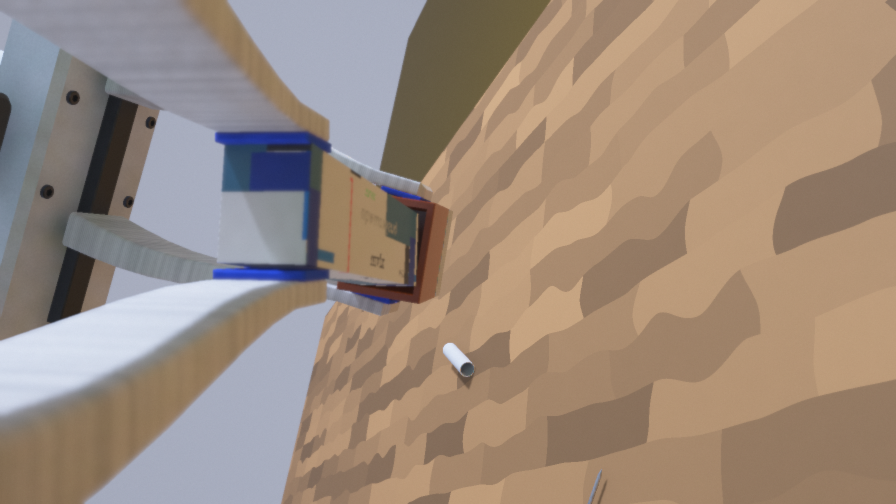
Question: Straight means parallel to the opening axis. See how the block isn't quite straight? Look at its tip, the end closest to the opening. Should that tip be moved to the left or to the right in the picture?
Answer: Left
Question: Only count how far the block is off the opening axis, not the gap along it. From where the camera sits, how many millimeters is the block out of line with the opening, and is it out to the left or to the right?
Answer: 2.2 mm, to the right
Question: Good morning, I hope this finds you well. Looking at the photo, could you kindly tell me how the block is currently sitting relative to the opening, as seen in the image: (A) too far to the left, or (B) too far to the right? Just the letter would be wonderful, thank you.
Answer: B
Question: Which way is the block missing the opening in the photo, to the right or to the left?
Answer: It's missing it to the right.
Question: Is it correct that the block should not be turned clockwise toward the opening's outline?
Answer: No
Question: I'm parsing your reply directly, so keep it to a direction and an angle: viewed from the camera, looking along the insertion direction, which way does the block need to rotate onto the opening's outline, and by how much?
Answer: clockwise 8°
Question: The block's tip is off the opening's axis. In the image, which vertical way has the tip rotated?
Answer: Down
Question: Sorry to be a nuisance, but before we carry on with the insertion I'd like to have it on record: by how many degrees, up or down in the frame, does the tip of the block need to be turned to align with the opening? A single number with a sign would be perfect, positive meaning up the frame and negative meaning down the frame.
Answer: +5°
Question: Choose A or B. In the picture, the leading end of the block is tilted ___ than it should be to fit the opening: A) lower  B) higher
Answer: A
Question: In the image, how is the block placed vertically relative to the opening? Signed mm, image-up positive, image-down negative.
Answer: -1.0 mm
